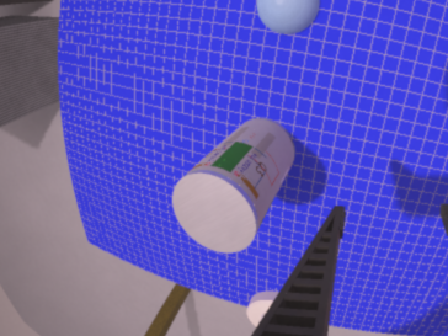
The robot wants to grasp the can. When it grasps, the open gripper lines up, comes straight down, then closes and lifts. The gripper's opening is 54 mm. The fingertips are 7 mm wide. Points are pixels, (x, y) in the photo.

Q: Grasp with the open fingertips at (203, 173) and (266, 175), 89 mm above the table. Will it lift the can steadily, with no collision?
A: No.
